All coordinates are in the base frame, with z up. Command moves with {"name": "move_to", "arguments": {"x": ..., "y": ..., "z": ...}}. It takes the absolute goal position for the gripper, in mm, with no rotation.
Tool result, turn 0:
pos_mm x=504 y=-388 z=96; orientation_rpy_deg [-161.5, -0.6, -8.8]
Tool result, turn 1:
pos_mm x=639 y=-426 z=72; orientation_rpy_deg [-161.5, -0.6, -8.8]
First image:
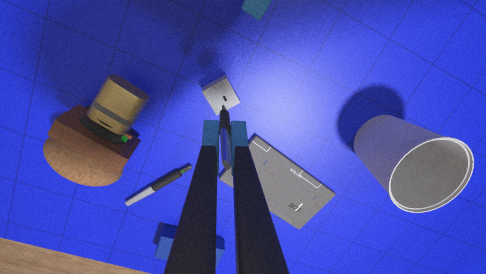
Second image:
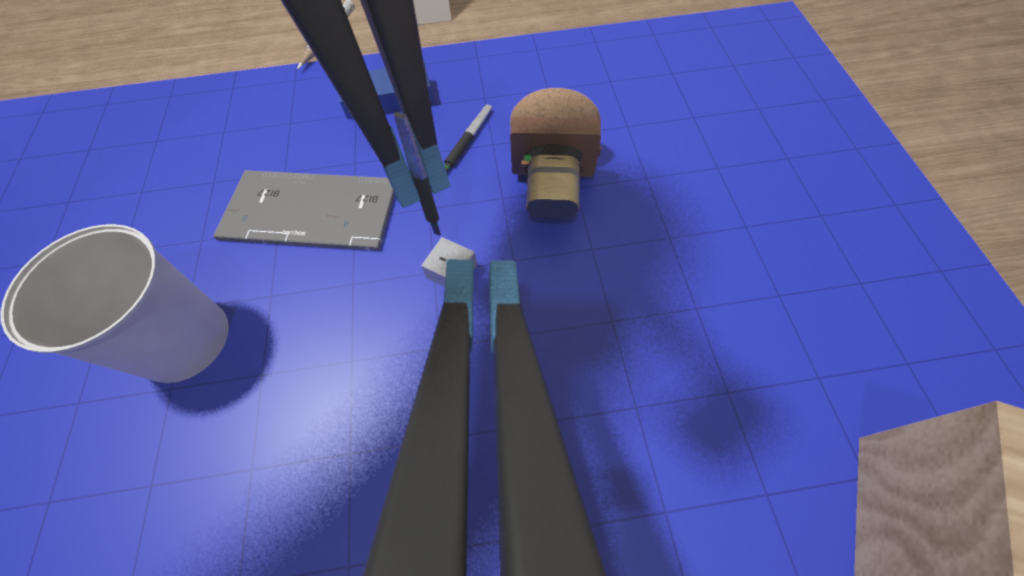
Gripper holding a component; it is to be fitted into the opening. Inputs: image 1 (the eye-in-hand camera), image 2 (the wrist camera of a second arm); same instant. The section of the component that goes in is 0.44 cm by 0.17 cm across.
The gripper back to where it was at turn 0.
{"name": "move_to", "arguments": {"x": 504, "y": -388, "z": 96}}
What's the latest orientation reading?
[-161.5, -0.6, -8.8]
